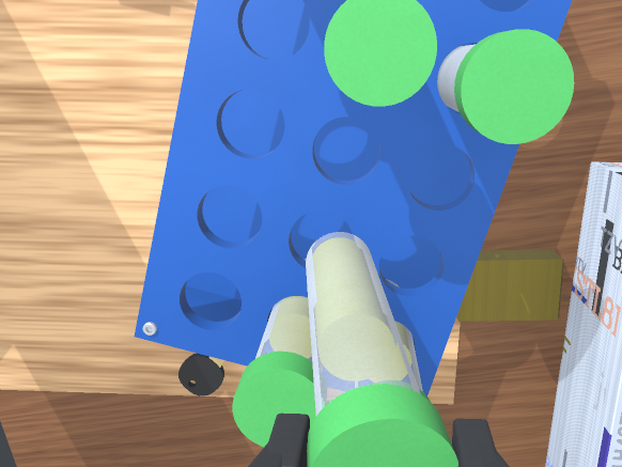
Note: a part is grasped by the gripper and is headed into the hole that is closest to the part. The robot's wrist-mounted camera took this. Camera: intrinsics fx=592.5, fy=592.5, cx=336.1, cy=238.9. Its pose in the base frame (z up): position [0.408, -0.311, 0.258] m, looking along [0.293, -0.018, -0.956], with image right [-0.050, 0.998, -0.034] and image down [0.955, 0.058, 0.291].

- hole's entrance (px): (321, 242)
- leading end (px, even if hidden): (338, 262)
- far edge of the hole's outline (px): (316, 272)
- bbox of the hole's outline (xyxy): [288, 210, 353, 272]
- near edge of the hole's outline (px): (325, 210)
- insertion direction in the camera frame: [0.03, -0.29, 0.96]
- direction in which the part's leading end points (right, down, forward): [-0.07, -0.34, 0.94]
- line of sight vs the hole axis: 18 degrees
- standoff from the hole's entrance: 1.56 cm
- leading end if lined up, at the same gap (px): (318, 255)
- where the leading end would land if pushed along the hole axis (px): (339, 247)
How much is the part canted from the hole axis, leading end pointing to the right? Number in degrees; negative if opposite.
-7
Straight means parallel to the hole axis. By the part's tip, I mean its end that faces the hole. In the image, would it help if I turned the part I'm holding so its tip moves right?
Yes
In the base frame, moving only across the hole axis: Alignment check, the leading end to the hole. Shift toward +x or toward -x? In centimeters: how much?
0.18 cm -x
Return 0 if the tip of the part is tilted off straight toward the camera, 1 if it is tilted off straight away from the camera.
0
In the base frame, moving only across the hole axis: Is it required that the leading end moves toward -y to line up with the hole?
yes
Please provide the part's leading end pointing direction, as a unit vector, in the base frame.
[-0.05, -0.11, -0.99]
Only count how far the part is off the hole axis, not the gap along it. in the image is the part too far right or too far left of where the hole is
too far right
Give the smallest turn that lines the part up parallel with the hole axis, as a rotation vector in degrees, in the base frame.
[6, -3, 0]
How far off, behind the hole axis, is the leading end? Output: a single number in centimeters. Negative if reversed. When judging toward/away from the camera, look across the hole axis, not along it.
+0.12
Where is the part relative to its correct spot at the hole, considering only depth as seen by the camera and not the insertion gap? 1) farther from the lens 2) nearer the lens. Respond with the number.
1
